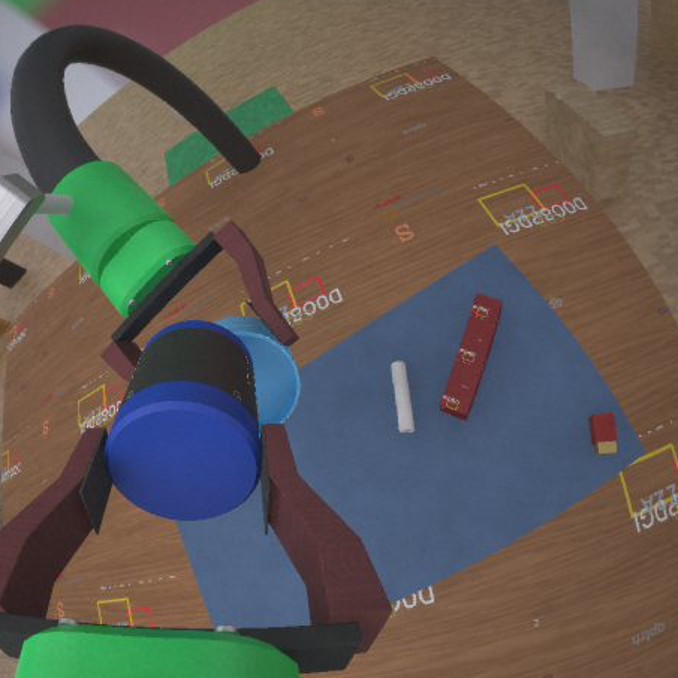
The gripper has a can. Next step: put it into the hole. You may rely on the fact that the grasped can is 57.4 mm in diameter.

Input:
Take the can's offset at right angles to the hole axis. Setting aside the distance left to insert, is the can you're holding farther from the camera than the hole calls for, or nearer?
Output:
Nearer
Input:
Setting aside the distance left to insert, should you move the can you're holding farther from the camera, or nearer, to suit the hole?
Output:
Farther
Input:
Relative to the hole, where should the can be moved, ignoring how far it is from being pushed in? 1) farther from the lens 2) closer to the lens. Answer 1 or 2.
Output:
1
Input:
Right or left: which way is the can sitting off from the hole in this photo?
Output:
left
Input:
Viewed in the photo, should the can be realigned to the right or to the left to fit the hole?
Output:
Right
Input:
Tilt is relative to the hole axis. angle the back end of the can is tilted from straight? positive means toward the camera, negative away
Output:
-6°
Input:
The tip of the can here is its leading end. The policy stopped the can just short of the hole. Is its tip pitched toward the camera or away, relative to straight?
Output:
Its tip is pitched toward the camera.
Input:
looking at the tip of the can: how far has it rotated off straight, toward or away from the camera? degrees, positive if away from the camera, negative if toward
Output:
-6°
